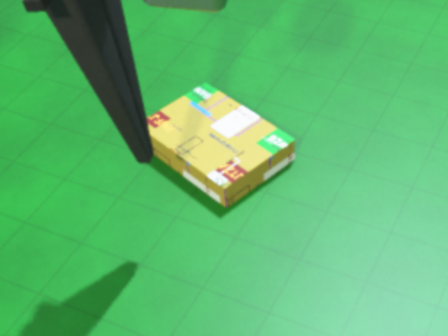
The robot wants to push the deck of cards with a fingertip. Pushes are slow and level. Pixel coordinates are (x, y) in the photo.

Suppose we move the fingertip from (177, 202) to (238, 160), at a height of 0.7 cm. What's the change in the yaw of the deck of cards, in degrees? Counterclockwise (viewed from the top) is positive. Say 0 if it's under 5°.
30
